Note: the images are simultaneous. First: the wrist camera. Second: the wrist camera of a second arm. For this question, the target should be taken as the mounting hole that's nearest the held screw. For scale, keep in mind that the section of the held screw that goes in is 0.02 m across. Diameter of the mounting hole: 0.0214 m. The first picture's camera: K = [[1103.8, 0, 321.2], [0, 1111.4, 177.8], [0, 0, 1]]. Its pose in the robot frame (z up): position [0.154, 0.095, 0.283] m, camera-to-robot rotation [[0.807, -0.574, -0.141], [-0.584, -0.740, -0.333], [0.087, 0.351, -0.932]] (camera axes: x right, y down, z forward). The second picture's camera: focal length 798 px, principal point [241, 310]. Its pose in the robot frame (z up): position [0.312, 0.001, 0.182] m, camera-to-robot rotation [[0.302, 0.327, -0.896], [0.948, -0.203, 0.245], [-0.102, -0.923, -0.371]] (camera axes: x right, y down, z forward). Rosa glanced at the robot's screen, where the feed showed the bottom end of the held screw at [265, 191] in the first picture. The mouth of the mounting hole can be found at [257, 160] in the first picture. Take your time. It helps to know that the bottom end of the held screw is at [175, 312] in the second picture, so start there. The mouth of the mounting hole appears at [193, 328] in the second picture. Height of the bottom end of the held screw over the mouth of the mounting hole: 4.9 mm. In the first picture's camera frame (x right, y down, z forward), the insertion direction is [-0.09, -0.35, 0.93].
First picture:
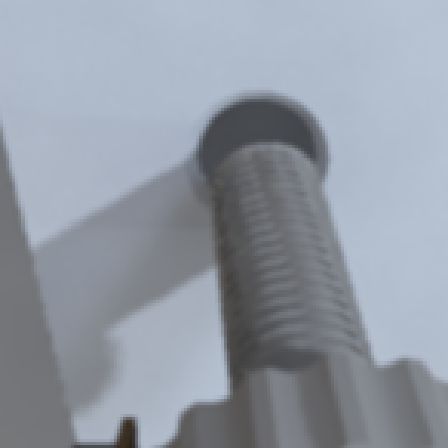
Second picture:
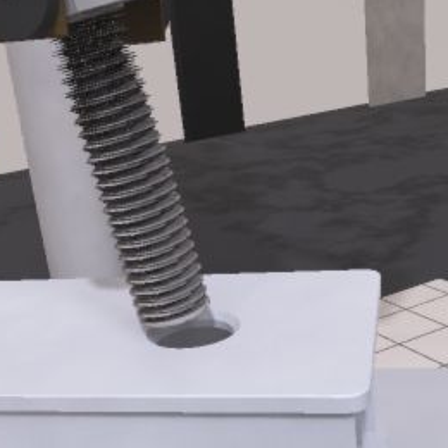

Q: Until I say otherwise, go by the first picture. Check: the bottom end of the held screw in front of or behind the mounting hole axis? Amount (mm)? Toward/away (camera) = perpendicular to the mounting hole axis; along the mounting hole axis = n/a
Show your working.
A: The first picture: tip at [265, 191], mounting hole at [257, 160]
The second picture: tip at [175, 312], mounting hole at [193, 328]
Let g be the gap along the axis, d the offset away from the first picture's camera, and s the offset to the right in the first picture
s ≈ 0.8 mm
In the first picture it looks 5.5 mm out along the axis: 0.34 g + 0.94 d - 0.01 s = 5.5
In the second picture it looks 4.7 mm out along the axis: 0.92 g + 0.13 d - 0.36 s = 4.7
Solving: g = 4.8 mm, d = 4.1 mm
Final answer: 4.1 mm behind

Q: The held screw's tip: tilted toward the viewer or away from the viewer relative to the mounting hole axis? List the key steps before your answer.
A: If it were straight, the held screw would be seen about 21° from end-on
It's seen about 30° from end-on
Its rear end leans 30 - 21 = 9° away from the viewer, so its tip points toward the viewer
Final answer: toward

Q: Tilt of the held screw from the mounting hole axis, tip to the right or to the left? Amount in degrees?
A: 2 degrees left
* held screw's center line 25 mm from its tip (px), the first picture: [281, 271]
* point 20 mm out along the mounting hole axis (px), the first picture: [261, 202]
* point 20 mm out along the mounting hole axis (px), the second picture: [183, 257]
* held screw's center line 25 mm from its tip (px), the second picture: [147, 224]
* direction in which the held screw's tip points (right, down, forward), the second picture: [0.25, 0.90, 0.37]
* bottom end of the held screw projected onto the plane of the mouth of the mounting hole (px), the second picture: [177, 329]
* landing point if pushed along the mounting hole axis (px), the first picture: [264, 181]
